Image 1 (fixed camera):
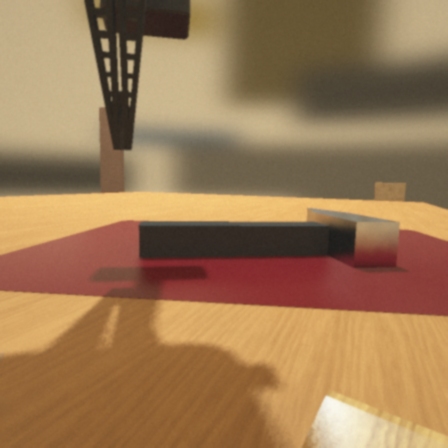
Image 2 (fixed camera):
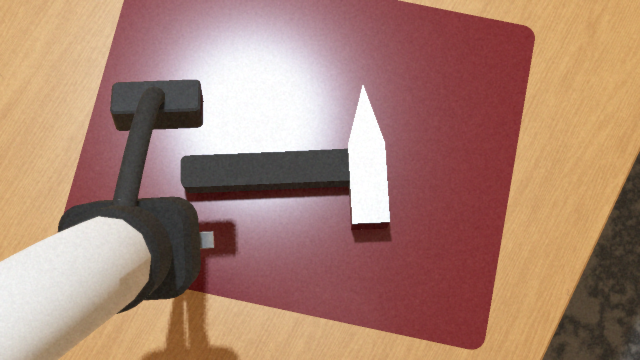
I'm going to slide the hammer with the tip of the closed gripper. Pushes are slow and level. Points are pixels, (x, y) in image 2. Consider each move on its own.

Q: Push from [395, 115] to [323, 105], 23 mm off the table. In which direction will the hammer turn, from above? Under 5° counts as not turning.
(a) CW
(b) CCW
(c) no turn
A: b

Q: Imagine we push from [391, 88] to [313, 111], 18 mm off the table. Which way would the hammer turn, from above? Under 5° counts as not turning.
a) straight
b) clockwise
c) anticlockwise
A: c

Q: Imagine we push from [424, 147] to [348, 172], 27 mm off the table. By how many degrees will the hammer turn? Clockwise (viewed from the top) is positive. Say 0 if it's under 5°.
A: 0

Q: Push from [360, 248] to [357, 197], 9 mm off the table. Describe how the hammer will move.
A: It slides along with almost no turn.

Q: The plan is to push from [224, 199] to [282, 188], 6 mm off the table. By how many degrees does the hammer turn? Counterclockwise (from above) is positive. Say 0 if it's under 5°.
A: 0

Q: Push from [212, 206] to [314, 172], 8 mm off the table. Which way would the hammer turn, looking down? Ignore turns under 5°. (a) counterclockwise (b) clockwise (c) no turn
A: b

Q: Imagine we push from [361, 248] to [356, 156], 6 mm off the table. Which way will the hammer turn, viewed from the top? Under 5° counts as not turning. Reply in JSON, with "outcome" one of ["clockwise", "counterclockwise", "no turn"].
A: {"outcome": "no turn"}

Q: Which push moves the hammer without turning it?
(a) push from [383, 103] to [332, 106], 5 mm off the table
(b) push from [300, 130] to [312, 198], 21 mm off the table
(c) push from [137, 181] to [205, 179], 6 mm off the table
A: (c)

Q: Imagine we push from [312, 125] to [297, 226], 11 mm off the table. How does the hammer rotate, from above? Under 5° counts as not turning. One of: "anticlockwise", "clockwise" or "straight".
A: anticlockwise

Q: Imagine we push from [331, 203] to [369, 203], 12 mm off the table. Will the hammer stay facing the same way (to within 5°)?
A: No.
